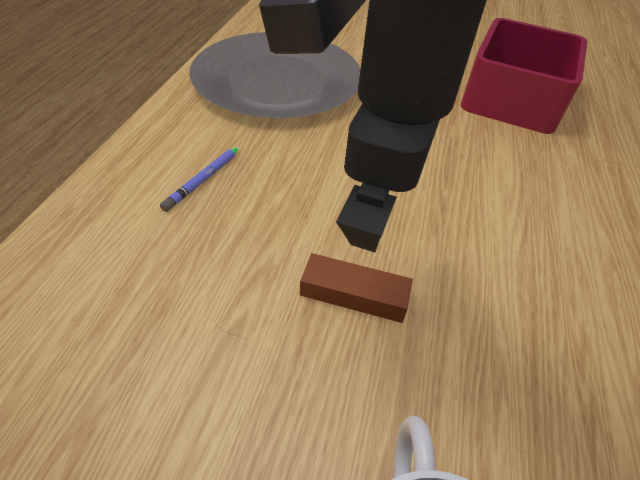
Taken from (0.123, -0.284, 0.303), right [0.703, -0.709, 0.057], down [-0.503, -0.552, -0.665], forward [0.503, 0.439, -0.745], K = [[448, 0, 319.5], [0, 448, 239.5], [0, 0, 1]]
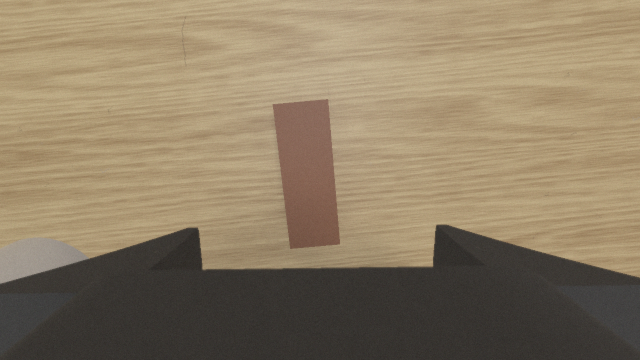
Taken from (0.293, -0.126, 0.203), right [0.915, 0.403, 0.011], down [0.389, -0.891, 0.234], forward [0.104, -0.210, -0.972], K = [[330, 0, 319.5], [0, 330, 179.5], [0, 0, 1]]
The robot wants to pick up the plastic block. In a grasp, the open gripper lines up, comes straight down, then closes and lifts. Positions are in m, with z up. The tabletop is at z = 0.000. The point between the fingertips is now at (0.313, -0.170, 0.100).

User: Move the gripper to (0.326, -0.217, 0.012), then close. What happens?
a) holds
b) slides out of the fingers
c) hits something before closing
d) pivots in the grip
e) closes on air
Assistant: e

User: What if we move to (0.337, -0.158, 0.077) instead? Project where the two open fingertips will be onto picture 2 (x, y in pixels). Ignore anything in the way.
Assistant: (285, 221) and (479, 219)
